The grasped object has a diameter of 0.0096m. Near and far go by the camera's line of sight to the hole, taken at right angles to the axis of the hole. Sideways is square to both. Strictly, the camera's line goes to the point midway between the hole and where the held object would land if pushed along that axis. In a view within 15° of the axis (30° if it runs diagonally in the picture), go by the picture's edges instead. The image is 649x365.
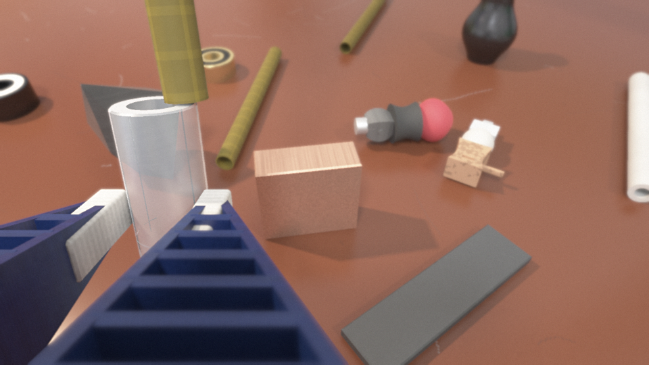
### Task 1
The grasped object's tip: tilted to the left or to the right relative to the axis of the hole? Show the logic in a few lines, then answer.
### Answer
Tip at (186, 99)
10 mm back along its center line: (178, 53)
If it were straight, that would be at (180, 53)
The difference has a component of 1.7 px to the left
At about 4.91 px/mm, that's 1.7 / 4.91 = 0.3 mm
Its rear end leans asin(0.3 / 10) = 2° that way, so its tip points to the right
Final answer: Right
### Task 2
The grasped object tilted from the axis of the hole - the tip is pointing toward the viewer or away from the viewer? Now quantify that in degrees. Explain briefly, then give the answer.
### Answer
If it were straight, the grasped object would be seen about 78° from end-on
It's seen about 81° from end-on
Its rear end leans 81 - 78 = 3° away from the viewer, so its tip points toward the viewer
Final answer: 3° toward
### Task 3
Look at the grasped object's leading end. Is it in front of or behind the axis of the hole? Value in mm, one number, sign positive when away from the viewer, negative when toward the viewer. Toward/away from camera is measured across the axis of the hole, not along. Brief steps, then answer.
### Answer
Tip at (186, 99), hole at (153, 104)
Gap along the axis ≈ 0.4 mm
Pushed straight in, it lands at (187, 101)
Its miss has a component of 0.2 px away from the viewer
Scale that way ≈ 0.95 px/mm
Offset = 0.2 / 0.95 = 0.2 mm
Final answer: 0.2
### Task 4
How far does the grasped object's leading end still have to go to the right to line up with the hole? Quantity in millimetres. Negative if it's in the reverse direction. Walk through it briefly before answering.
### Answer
Tip at (186, 99), hole at (153, 104)
Gap along the axis ≈ 0.4 mm
Pushed straight in, it lands at (187, 101)
Its miss has a component of 33.4 px to the right
Scale that way ≈ 4.8 px/mm
Offset = 33.4 / 4.8 = 7.0 mm
Final answer: -7.0
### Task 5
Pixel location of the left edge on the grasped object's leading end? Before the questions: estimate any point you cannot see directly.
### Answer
(164, 102)
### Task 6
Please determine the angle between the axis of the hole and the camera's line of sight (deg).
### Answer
78
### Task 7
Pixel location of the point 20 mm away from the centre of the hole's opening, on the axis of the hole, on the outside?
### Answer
(136, 4)
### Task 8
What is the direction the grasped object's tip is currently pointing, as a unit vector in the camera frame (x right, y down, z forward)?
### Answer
[0.05, 0.92, 0.38]
